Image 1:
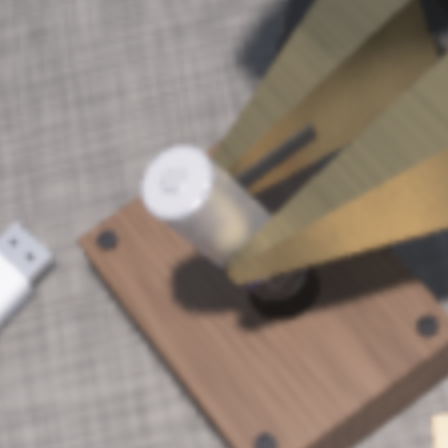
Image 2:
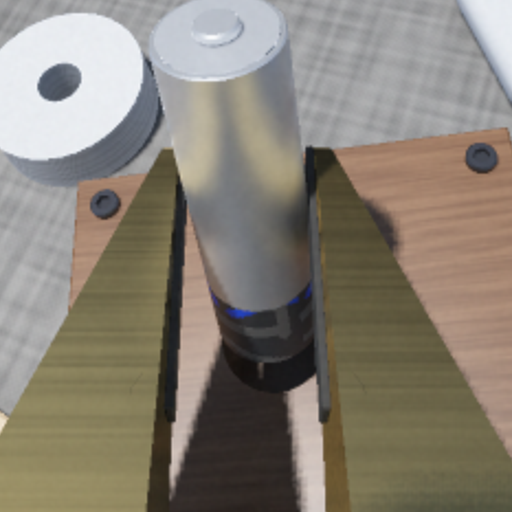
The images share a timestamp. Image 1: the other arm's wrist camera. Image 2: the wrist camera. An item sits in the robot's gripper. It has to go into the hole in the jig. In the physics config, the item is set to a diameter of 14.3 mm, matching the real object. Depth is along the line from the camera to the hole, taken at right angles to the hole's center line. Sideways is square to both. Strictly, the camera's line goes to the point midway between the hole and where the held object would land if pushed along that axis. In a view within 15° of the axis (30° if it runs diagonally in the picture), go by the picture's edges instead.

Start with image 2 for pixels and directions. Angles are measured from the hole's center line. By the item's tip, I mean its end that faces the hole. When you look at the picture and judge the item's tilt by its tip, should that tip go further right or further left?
The tip should go further right.
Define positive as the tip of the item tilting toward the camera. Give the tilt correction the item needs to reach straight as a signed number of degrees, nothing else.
-14
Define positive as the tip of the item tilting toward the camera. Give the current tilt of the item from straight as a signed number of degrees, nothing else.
14
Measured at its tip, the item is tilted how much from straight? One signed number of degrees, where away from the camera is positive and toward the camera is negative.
-14°
